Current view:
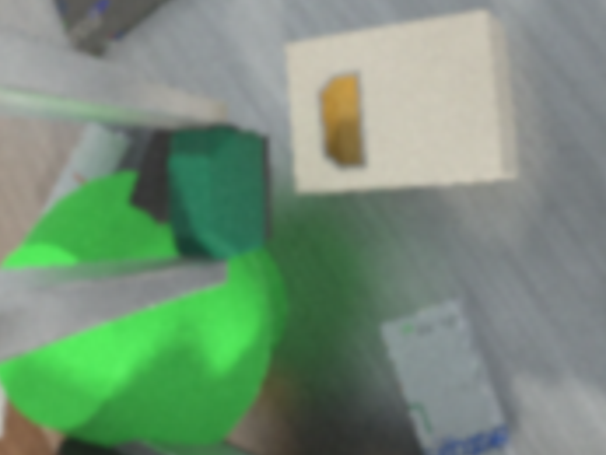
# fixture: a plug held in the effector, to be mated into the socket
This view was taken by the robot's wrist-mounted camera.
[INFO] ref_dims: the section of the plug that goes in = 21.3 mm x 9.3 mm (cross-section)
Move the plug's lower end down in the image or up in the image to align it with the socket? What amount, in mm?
up, 16.6 mm

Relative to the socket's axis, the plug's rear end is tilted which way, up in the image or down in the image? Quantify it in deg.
down, 2 deg

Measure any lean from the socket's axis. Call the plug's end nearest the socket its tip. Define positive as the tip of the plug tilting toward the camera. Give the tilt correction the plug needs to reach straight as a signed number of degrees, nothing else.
10

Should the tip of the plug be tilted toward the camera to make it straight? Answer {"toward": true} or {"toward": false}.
{"toward": true}

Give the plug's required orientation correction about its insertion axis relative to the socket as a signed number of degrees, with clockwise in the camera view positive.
-4°

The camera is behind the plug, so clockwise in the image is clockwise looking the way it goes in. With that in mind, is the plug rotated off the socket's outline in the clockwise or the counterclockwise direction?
It's rotated off in the clockwise direction.
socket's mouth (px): (341, 121)
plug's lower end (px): (250, 187)
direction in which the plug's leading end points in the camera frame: [0.39, -0.06, 0.92]
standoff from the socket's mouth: 35.0 mm
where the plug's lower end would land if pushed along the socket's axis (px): (324, 188)
